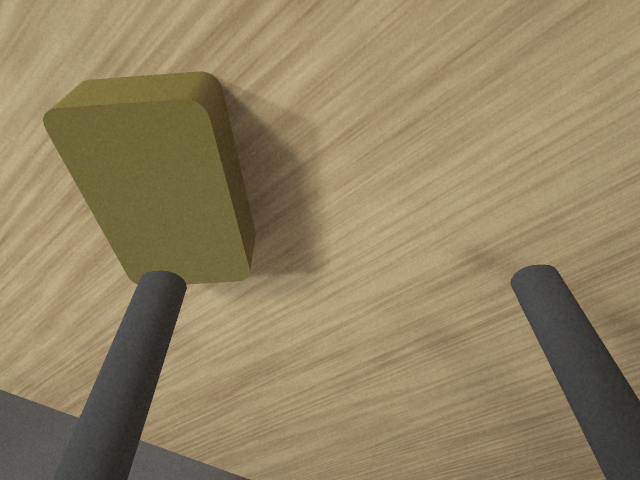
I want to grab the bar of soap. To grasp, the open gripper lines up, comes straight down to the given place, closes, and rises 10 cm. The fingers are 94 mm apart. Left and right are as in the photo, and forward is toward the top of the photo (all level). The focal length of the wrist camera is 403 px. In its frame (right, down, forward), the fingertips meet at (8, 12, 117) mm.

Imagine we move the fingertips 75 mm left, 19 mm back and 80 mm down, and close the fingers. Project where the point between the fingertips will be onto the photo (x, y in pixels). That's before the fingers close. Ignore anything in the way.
(175, 184)

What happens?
It's held firmly, and lifts cleanly.

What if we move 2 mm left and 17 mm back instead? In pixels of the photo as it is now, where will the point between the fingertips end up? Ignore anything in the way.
(339, 317)

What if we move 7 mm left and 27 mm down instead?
(323, 221)

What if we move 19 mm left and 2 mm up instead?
(283, 285)

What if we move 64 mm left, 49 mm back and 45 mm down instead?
(194, 282)
